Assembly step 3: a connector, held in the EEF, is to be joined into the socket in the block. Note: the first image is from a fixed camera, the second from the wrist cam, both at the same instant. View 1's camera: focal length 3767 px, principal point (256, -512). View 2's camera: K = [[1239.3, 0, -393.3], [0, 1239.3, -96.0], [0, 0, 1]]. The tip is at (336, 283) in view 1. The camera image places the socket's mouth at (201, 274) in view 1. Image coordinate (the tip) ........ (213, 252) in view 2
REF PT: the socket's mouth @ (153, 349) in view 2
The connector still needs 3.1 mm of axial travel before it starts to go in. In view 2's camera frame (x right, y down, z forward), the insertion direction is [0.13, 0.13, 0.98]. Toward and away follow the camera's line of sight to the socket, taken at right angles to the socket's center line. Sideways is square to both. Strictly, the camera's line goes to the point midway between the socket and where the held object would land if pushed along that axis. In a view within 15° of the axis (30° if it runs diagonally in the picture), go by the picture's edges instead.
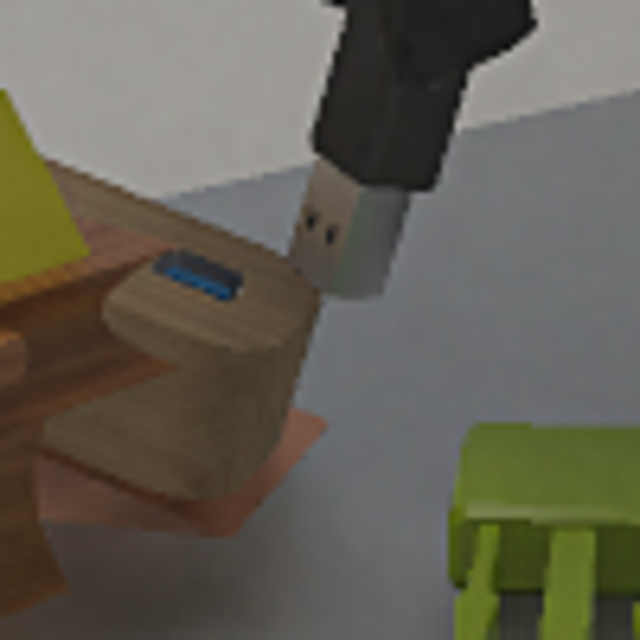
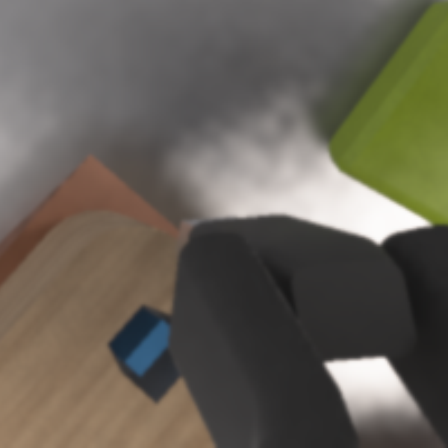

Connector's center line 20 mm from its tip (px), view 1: (393, 90)
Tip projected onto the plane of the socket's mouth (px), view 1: (327, 312)
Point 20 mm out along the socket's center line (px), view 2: (217, 396)
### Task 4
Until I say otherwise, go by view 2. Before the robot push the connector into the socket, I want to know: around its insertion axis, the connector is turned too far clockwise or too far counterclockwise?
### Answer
Too far clockwise
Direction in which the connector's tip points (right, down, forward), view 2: [0.17, 0.15, 0.97]
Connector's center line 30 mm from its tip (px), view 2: (318, 296)
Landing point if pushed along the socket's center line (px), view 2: (204, 247)
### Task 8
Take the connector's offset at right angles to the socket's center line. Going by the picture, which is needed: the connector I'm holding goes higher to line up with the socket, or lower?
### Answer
lower
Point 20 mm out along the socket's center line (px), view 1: (257, 85)
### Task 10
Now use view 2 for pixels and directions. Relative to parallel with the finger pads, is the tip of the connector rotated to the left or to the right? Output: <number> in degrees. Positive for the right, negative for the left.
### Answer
4
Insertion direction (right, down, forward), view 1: [-0.28, 0.94, 0.19]
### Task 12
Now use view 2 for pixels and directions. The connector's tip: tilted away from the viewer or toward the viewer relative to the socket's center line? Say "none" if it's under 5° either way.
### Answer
none
